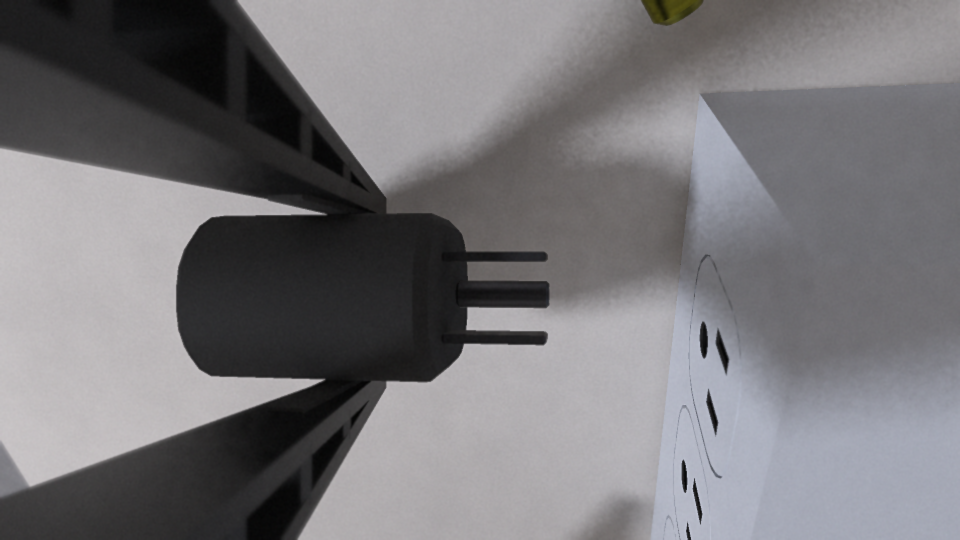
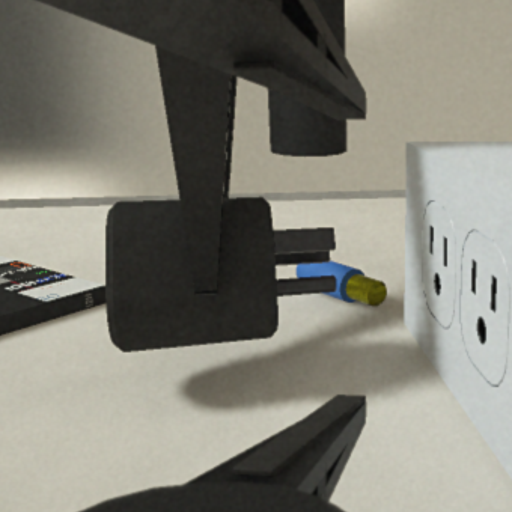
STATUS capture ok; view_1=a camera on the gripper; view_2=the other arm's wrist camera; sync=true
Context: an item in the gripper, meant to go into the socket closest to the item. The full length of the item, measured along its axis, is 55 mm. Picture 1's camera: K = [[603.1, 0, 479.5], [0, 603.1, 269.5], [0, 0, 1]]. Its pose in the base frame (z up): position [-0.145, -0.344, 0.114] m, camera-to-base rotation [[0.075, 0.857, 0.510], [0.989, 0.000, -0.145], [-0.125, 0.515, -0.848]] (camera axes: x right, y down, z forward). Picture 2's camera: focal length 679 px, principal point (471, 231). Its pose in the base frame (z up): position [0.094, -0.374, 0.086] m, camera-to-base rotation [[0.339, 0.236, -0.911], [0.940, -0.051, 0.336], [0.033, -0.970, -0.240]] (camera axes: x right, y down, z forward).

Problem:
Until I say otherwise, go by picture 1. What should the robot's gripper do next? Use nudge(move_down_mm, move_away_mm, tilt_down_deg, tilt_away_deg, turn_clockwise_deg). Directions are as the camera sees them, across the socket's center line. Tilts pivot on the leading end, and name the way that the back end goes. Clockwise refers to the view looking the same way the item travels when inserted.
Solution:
nudge(10.4, 6.0, 0, 0, 31)
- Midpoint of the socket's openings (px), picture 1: (710, 361)
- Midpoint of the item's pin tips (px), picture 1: (548, 296)
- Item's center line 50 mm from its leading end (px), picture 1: (263, 294)
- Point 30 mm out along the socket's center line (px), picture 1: (529, 357)
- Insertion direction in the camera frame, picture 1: [0.99, 0.00, -0.15]
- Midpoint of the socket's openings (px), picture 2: (437, 263)
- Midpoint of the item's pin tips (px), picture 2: (333, 262)
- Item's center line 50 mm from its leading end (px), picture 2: (135, 276)
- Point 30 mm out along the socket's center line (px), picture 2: (327, 271)
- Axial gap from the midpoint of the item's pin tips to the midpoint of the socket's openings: 27 mm
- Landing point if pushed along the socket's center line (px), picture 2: (425, 256)
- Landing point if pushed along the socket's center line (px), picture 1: (717, 297)

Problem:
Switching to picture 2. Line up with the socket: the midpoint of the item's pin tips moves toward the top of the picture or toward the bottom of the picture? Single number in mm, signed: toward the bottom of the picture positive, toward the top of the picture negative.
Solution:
2

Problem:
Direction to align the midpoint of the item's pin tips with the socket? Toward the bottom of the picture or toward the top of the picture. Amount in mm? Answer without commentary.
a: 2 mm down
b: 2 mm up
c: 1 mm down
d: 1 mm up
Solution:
a
